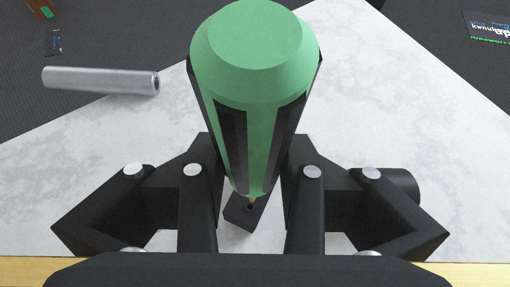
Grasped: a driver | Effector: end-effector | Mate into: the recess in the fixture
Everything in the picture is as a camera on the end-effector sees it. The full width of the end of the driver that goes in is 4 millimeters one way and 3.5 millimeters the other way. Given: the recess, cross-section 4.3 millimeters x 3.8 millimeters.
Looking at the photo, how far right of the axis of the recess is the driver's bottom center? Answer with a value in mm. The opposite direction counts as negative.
0
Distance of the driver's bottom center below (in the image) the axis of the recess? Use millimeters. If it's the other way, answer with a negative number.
-1
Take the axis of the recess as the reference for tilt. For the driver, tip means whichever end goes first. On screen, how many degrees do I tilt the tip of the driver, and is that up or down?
2°, down
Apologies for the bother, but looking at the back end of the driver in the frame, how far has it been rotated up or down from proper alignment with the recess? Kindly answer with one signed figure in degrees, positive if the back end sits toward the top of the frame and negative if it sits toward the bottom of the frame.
-2°
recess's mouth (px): (250, 206)
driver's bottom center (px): (252, 199)
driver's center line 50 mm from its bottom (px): (252, 177)
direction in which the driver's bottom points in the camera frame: [-0.01, 0.39, 0.92]
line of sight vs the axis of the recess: 11 degrees
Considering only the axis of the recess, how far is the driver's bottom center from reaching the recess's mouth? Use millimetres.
Can't tell exactly from nearly end-on: roughly 7 to 25 mm. A look from the side would settle it.
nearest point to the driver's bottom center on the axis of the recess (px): (251, 200)
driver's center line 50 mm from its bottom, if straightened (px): (259, 172)
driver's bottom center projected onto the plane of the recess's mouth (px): (250, 205)
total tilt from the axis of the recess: 4 degrees
